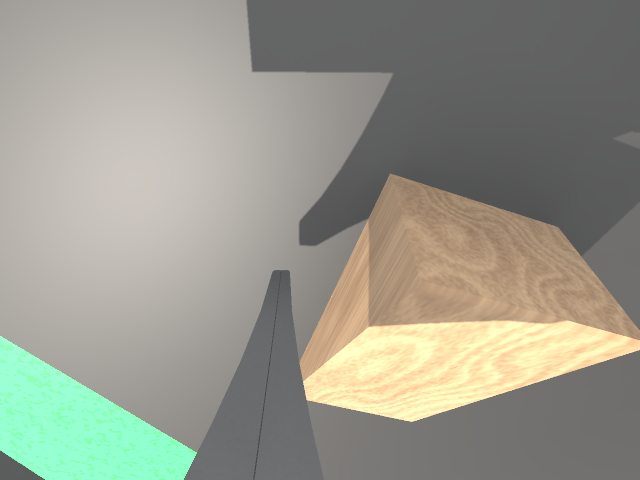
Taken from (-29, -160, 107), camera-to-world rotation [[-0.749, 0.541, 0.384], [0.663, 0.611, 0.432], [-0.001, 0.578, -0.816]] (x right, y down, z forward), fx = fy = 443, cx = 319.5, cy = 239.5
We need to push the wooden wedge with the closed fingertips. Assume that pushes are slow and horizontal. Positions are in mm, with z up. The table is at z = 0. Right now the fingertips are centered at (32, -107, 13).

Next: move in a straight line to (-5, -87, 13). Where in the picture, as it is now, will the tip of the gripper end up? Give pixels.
(434, 252)

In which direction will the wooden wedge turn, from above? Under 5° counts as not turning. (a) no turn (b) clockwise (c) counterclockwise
b

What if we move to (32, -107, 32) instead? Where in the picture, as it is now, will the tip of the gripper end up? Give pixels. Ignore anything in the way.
(277, 329)
